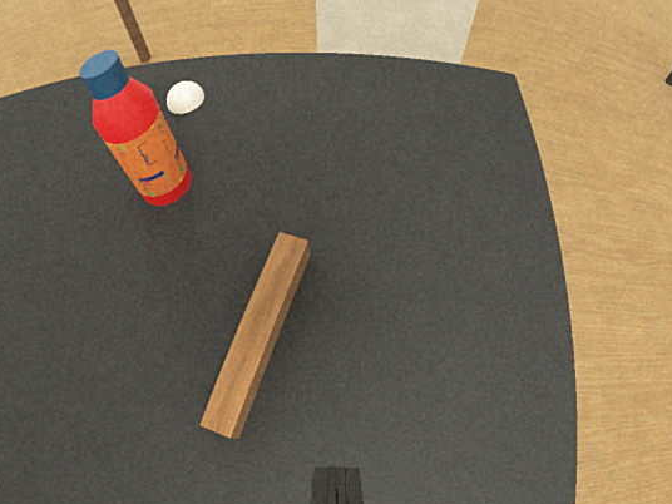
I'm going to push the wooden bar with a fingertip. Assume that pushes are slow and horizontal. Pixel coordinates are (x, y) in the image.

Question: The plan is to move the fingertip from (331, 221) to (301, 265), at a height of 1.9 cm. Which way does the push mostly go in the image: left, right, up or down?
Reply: down

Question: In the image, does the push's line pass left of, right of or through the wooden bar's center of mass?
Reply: Through it

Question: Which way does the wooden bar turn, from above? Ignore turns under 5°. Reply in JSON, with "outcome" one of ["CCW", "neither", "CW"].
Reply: {"outcome": "neither"}
